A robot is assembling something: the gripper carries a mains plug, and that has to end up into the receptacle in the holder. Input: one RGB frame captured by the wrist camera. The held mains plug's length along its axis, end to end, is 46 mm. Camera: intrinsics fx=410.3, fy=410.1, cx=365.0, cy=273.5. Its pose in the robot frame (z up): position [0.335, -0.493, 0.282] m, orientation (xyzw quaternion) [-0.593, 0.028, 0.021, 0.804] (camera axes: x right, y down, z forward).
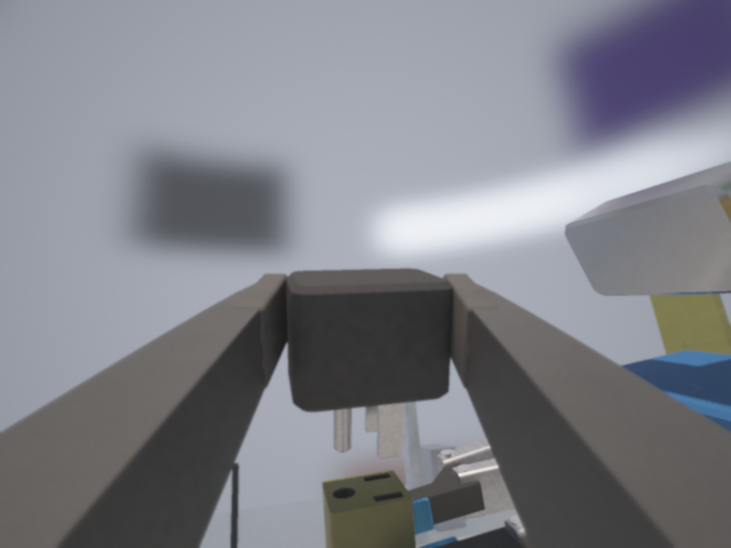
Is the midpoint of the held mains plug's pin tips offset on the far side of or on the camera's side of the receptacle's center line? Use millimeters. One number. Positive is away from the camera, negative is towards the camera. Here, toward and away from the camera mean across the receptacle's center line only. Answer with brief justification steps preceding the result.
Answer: Leading end at [364, 445], receptacle at [364, 489]
Gap along the axis ≈ 14.1 mm
Pushed straight in, it lands at [367, 499]
Its miss has a component of 10.6 px towards the camera
Scale that way ≈ 1.74 px/mm
Offset = 10.6 / 1.74 = 6.1 mm
Answer: -6.1
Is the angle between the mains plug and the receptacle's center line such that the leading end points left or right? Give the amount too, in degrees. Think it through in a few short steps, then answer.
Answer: Leading end at [364, 445]
30 mm back along its center line: [365, 337]
If it were straight, that would be at [356, 333]
The difference has a component of 8.1 px right
At about 3.78 px/mm, that's 8.1 / 3.78 = 2.1 mm
Its rear end leans asin(2.1 / 30) = 4° that way, so its leading end points left
Answer: Left, 4°
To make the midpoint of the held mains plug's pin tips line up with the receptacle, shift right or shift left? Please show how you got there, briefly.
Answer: Leading end at [364, 445], receptacle at [364, 489]
Gap along the axis ≈ 14.1 mm
Pushed straight in, it lands at [367, 499]
Its miss has a component of 2.3 px right
Scale that way ≈ 3.67 px/mm
Offset = 2.3 / 3.67 = 0.6 mm
Answer: Left
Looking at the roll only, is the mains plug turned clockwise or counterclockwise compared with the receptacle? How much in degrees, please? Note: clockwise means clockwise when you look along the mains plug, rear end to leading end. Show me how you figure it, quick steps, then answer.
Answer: Across its leading end, its midline runs from [333, 449] to [393, 441]
Matched to the receptacle, that would run from [333, 449] to [393, 442]
So it's rolled about 1° counterclockwise
Answer: Counterclockwise, 1°
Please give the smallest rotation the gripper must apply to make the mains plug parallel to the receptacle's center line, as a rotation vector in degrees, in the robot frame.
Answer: [-12, -4, -1]
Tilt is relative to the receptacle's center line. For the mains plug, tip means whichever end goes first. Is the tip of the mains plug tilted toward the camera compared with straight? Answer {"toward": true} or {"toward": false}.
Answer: {"toward": false}
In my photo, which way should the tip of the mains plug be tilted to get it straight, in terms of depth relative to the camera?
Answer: Toward the camera
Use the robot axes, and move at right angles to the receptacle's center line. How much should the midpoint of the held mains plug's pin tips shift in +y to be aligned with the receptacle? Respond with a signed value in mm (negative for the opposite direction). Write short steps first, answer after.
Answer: Move right ≈ -0.6 mm, along [1.00, 0.01, 0.00]
Move away from the camera ≈ 6.1 mm, along [-0.01, 0.97, 0.24]
y: -0.6 × 0.01 + 6.1 × 0.97 = 5.9 mm
Answer: 5.9
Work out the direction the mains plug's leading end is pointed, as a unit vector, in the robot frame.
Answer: [-0.07, 0.43, -0.90]
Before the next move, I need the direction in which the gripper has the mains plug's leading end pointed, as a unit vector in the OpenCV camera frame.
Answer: [-0.01, 0.99, 0.15]
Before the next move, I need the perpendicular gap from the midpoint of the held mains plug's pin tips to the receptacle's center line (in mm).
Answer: 6.2 mm
